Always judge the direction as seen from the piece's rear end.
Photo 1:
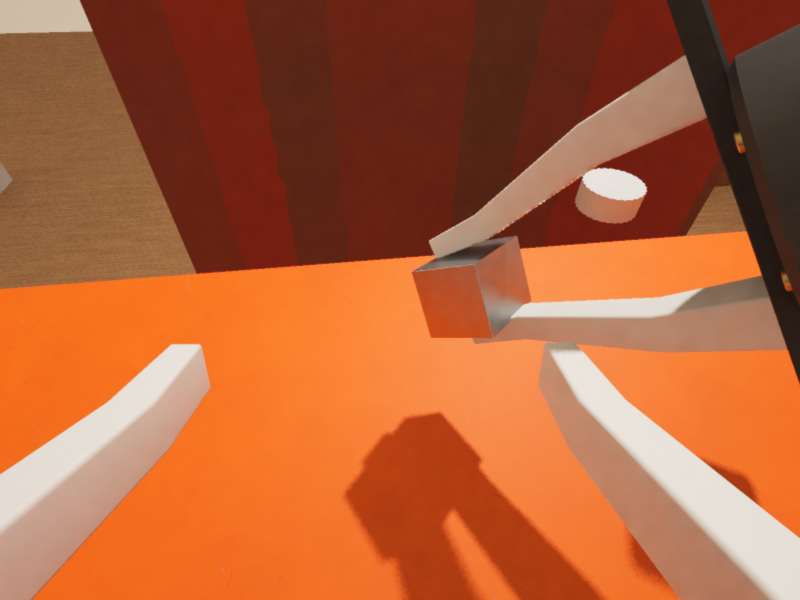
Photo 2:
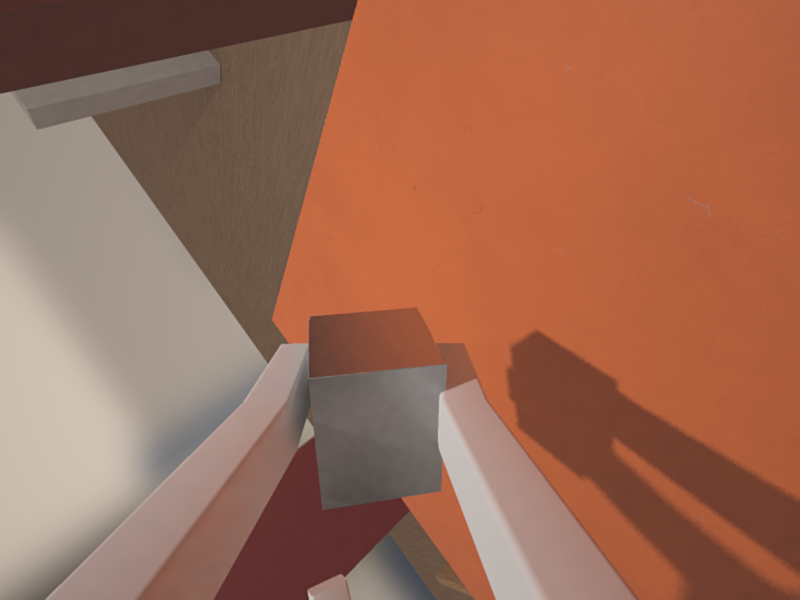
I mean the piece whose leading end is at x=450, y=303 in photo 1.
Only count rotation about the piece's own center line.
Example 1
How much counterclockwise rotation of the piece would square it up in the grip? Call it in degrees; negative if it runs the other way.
-11
